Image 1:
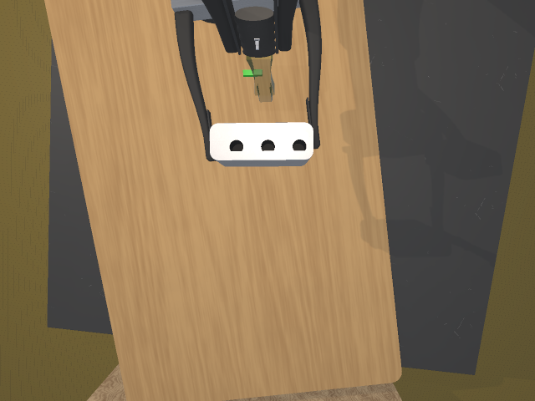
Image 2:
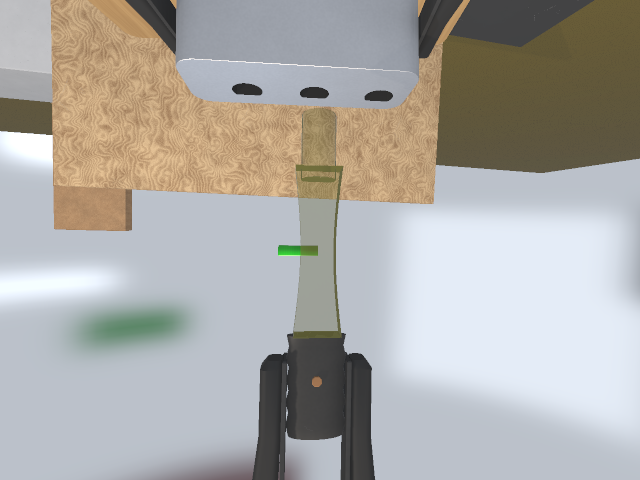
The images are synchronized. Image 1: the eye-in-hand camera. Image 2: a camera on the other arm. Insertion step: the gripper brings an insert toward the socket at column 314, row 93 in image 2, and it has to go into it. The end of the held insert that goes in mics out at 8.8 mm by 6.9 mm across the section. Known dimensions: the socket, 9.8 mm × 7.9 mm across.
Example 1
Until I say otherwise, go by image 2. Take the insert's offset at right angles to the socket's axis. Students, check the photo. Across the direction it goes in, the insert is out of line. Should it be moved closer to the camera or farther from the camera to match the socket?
Farther
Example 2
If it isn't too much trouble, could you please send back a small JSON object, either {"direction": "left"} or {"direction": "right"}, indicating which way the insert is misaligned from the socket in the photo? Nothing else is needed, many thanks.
{"direction": "right"}
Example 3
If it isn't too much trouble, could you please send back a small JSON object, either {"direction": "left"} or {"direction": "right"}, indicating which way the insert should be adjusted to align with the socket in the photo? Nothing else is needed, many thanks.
{"direction": "left"}
